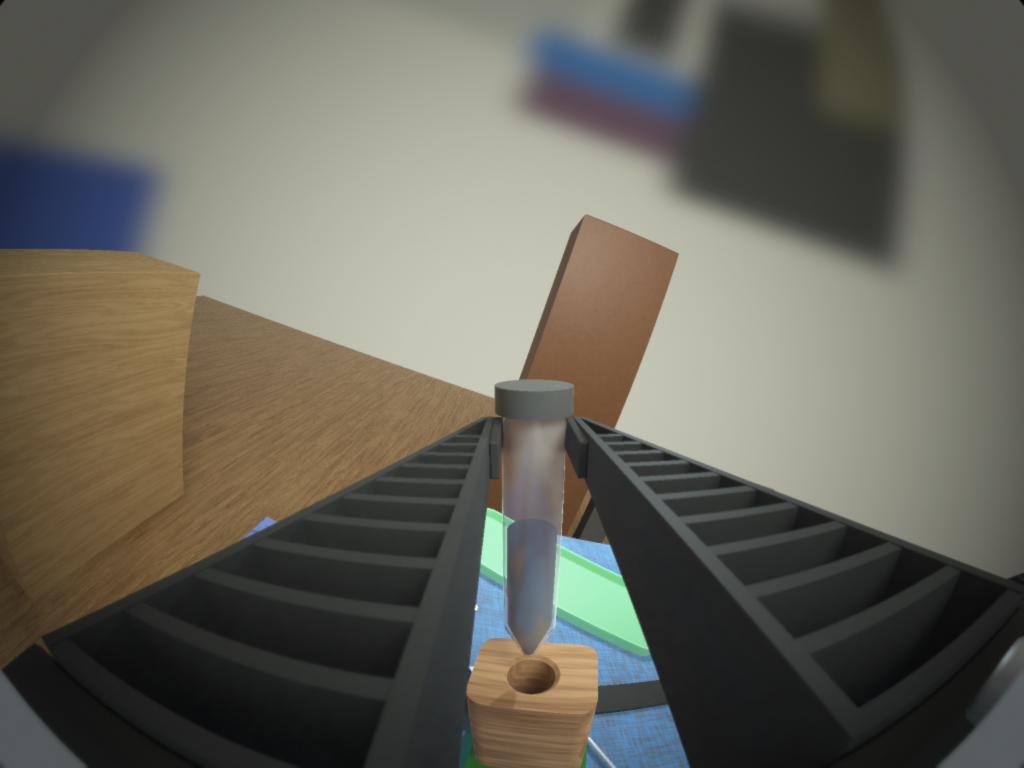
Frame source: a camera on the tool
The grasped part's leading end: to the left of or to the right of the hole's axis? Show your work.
Tip at (528, 652), hole at (531, 673)
Gap along the axis ≈ 11.2 mm
Pushed straight in, it lands at (527, 668)
Its miss has a component of 3.7 px left
Scale that way ≈ 2.35 px/mm
Offset = 3.7 / 2.35 = 1.6 mm
Answer: Left
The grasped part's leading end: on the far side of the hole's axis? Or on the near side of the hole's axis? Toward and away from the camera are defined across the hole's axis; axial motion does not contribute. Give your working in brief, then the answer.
Tip at (528, 652), hole at (531, 673)
Gap along the axis ≈ 11.2 mm
Pushed straight in, it lands at (527, 668)
Its miss has a component of 4.9 px to the far side
Scale that way ≈ 1.65 px/mm
Offset = 4.9 / 1.65 = 3.0 mm
Answer: Far side
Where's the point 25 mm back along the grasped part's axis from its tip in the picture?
(529, 610)
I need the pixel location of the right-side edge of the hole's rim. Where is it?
(556, 674)
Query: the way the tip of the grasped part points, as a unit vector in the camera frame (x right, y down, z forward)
[0.00, 0.99, 0.15]
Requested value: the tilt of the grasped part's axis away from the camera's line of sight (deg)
43°
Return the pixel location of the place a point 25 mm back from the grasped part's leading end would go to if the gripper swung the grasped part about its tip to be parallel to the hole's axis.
(529, 610)
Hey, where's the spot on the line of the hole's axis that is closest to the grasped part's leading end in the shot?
(532, 657)
